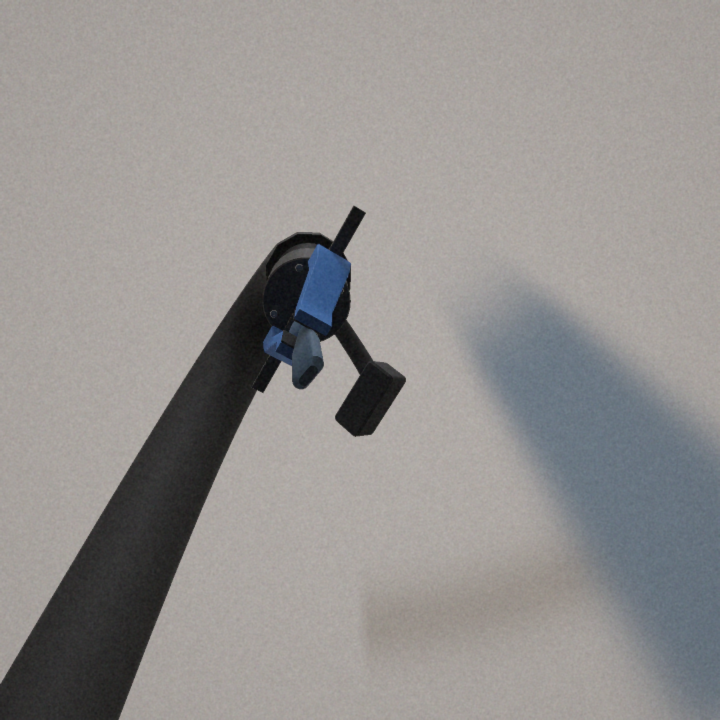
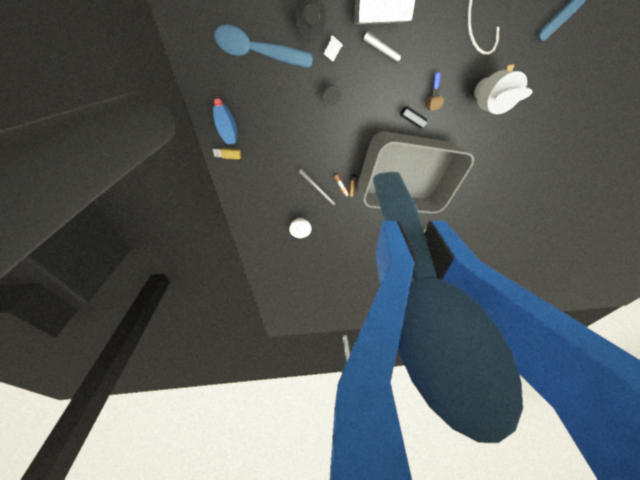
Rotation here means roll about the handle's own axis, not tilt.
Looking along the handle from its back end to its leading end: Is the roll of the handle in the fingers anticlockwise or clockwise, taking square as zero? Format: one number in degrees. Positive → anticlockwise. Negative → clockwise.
10
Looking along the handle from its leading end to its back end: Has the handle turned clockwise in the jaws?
Yes
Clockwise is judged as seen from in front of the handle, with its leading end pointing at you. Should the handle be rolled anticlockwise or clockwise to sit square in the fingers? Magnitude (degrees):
Anticlockwise, 10°
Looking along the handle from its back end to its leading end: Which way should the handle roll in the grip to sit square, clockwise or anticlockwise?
Clockwise
